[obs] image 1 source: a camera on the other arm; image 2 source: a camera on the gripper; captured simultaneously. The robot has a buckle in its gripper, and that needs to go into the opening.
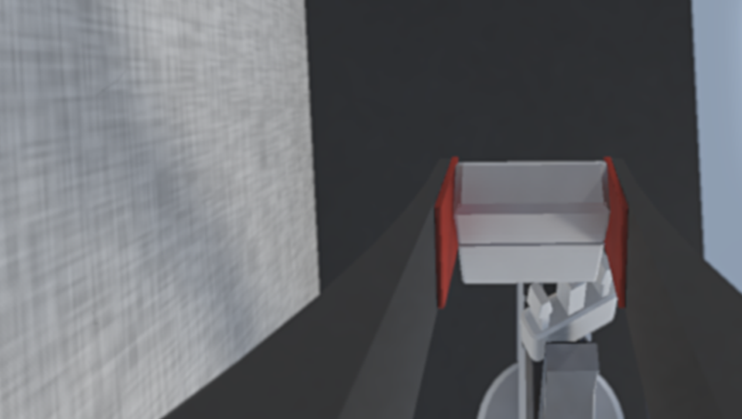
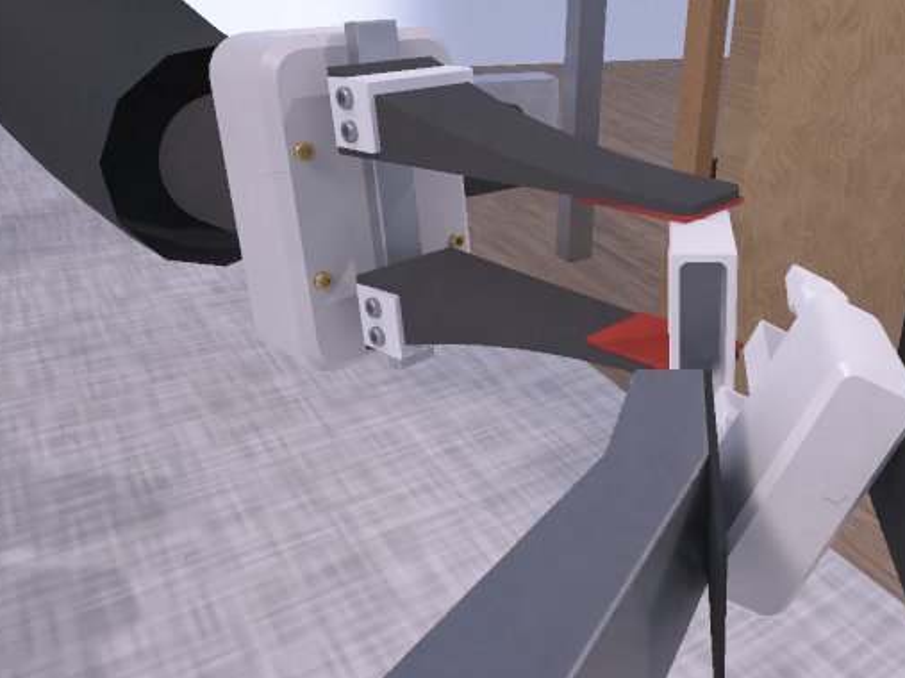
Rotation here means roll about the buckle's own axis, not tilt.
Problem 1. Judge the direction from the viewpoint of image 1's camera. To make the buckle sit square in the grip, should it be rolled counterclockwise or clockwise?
Clockwise
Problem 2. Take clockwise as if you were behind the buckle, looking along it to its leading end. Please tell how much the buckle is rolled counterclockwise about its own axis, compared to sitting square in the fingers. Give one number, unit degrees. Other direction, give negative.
-28
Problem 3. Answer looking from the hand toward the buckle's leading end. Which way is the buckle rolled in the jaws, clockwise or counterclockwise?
Clockwise
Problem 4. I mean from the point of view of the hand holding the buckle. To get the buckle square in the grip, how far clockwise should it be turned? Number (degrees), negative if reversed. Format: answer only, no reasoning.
-28
